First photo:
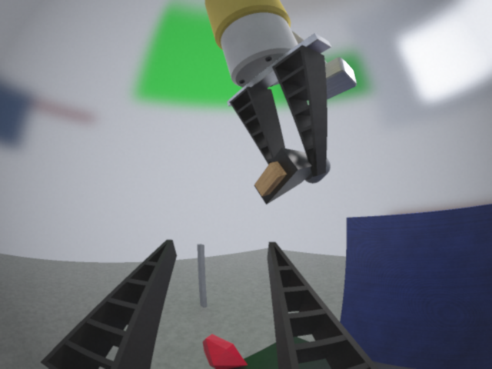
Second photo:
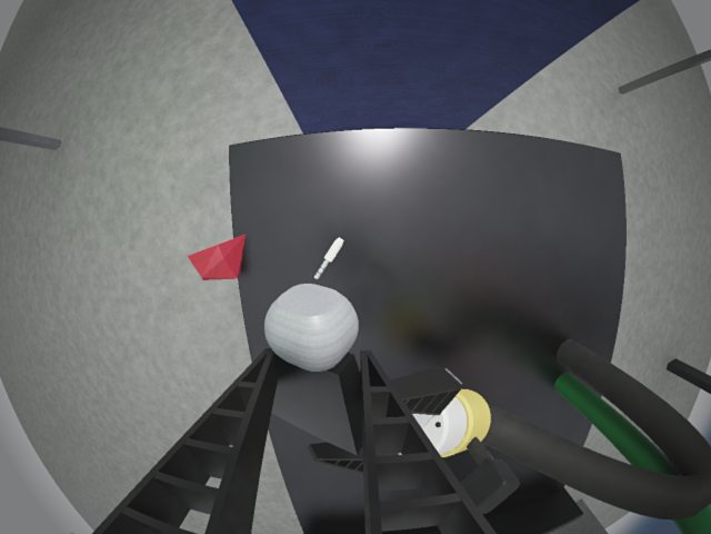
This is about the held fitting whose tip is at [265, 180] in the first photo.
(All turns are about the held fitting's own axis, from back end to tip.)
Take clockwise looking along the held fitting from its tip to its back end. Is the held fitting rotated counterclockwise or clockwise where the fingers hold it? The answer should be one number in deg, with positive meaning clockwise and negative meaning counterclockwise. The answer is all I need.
-28
